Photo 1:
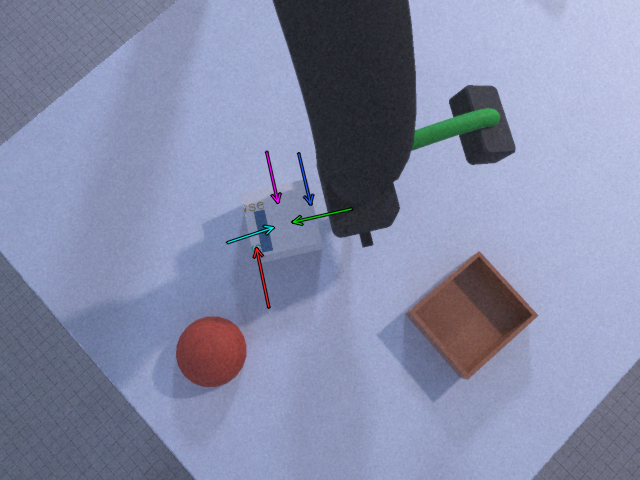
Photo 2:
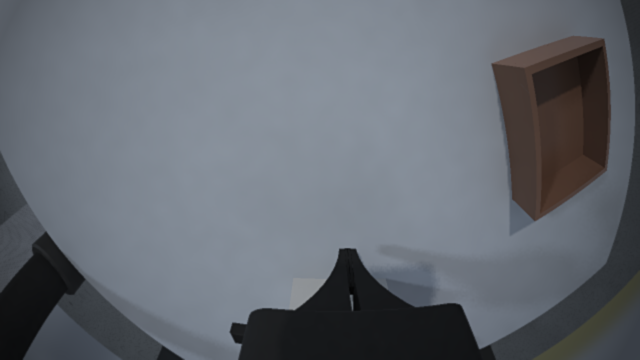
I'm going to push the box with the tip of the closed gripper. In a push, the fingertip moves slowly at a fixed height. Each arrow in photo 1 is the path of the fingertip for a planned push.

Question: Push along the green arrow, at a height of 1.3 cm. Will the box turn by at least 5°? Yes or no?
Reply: No
